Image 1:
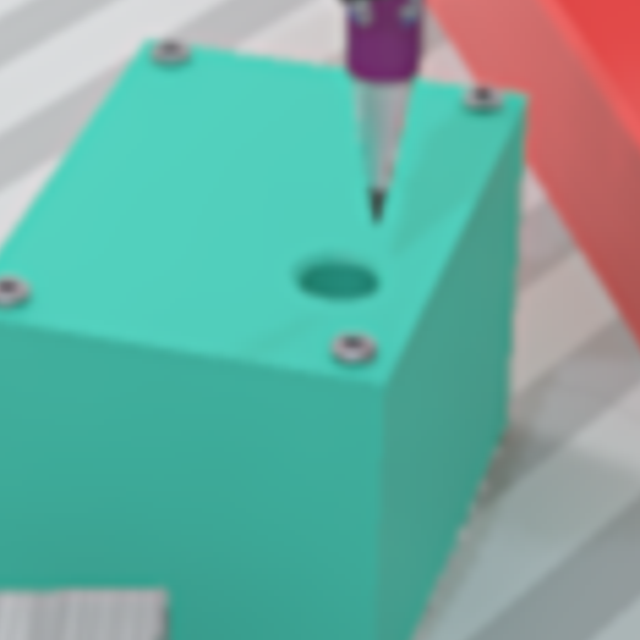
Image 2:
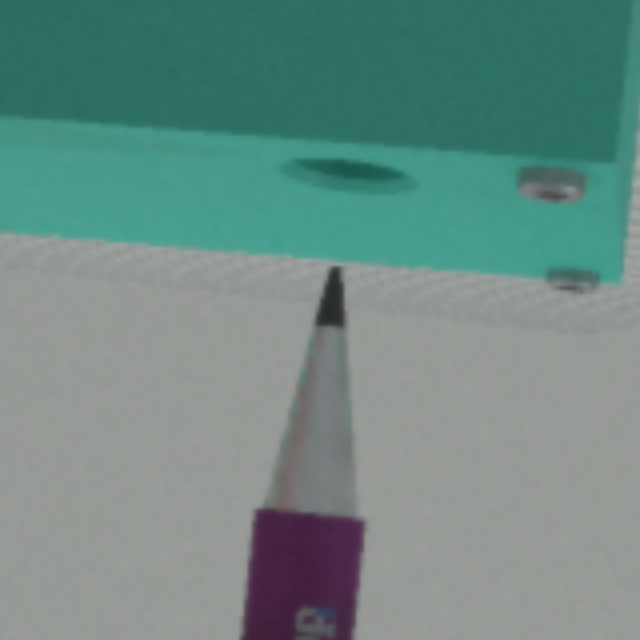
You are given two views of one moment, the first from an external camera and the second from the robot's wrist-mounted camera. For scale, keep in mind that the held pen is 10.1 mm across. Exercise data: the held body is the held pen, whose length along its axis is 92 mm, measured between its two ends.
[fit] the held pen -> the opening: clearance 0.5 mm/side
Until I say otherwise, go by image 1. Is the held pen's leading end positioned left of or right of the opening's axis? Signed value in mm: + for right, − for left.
4.6
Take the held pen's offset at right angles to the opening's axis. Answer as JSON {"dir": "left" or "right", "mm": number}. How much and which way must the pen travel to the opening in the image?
{"dir": "left", "mm": 4.6}
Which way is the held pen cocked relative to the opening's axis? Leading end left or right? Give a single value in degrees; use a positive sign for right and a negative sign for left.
0
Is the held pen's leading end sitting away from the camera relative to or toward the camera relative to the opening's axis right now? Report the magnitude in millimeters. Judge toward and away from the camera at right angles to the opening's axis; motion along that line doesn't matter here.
toward, 1.8 mm
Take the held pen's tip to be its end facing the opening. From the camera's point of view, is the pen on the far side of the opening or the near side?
The near side
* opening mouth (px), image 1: [339, 275]
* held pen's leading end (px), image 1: [376, 222]
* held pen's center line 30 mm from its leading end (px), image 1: [384, 12]
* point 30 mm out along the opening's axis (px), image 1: [346, 70]
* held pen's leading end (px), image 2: [336, 266]
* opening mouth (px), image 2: [349, 176]
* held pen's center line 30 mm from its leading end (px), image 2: [301, 598]
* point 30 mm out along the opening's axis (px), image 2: [315, 499]
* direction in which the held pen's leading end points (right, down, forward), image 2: [0.11, -0.99, -0.03]
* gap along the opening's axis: 9.2 mm
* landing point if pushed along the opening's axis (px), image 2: [346, 164]
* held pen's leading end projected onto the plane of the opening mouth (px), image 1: [373, 283]
